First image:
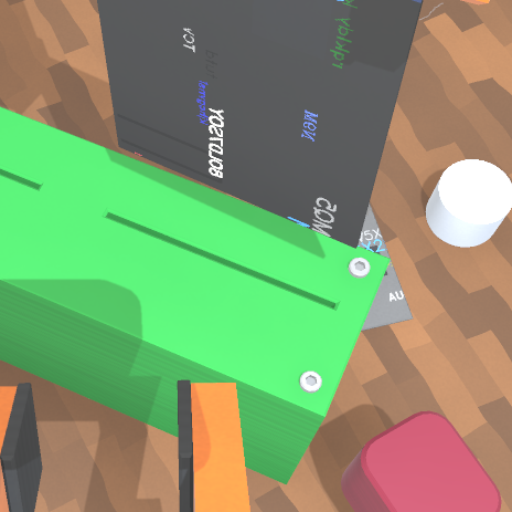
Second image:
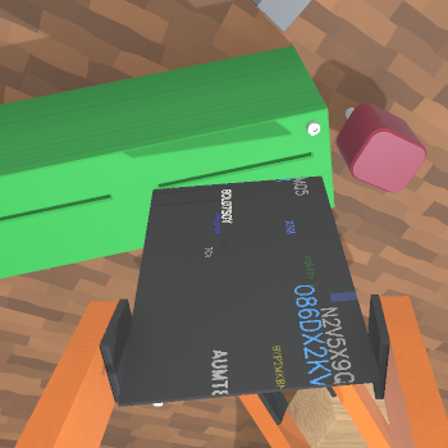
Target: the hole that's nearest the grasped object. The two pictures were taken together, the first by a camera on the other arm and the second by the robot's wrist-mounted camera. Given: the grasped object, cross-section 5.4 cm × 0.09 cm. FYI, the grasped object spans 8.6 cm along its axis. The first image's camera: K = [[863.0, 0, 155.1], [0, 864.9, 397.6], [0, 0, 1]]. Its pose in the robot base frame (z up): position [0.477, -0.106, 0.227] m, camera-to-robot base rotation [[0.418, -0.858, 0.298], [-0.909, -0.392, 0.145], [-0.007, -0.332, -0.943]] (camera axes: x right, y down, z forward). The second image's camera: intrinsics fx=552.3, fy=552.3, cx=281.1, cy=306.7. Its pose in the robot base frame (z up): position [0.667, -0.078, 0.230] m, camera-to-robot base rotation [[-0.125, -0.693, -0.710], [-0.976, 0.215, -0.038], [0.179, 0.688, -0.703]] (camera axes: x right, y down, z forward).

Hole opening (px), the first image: (218, 257)
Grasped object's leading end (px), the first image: (233, 194)
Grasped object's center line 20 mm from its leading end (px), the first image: (236, 125)
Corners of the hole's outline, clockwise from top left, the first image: (112, 212), (332, 300), (329, 305), (109, 216)
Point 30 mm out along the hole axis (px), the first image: (228, 179)
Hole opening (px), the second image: (235, 170)
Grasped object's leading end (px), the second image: (238, 183)
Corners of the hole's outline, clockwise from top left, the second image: (161, 184), (308, 153), (308, 157), (162, 187)
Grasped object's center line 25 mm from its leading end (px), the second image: (240, 227)
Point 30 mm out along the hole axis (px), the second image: (247, 220)
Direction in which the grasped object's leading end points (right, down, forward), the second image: [-0.09, -0.67, 0.74]
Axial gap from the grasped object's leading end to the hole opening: 17 mm
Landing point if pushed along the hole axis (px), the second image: (231, 157)
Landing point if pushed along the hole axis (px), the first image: (227, 237)

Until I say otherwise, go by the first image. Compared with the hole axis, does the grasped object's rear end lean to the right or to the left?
Left

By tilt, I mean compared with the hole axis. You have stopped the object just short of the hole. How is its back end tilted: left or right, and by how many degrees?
Left, 4°

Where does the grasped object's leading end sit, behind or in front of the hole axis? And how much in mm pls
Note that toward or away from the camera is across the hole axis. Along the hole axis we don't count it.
Behind, 5 mm

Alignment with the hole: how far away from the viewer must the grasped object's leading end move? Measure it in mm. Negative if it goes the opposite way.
-5

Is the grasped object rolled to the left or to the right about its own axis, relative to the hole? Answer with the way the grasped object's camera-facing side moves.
Left

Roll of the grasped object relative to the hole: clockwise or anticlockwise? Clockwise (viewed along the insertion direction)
Clockwise

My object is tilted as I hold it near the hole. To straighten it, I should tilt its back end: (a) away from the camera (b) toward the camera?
b

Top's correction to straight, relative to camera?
4° toward the camera.
